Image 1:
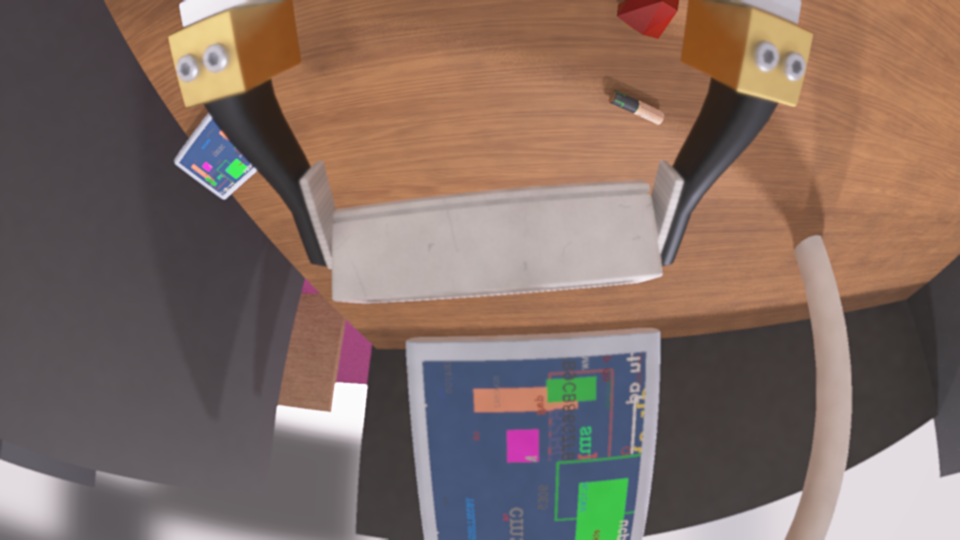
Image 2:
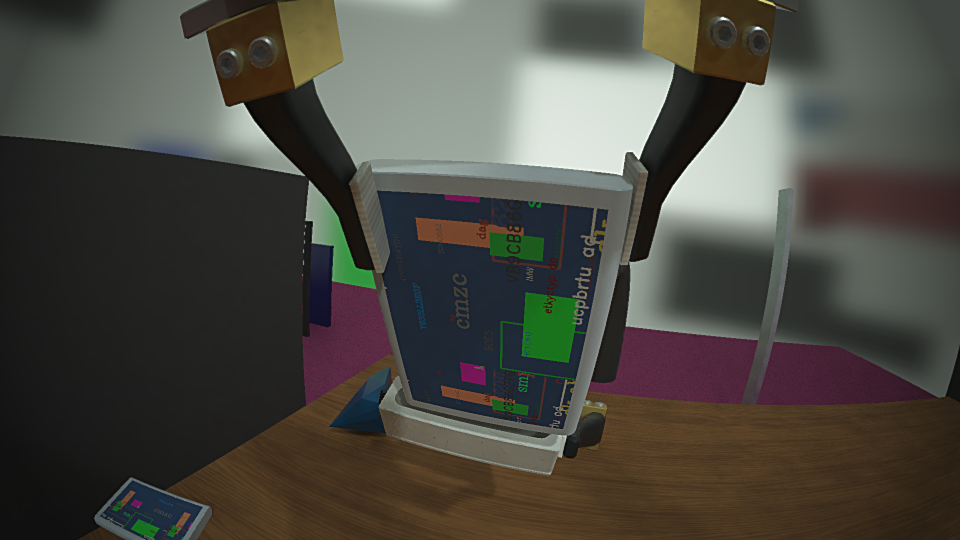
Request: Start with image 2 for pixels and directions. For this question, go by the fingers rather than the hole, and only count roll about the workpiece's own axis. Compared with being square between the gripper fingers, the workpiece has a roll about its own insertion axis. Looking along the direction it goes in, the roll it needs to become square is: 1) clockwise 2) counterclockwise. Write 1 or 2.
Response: 2
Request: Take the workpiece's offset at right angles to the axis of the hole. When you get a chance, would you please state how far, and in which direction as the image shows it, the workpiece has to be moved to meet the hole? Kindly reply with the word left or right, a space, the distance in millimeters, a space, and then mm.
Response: left 7 mm
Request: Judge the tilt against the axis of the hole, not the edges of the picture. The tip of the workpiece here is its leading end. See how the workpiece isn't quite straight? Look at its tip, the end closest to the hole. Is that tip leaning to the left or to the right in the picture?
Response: Right
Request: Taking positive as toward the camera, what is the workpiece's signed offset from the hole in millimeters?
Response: +8 mm
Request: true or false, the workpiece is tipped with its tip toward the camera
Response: false
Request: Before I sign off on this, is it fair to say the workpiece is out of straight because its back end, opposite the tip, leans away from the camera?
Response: No
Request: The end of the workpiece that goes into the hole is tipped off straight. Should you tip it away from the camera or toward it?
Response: toward
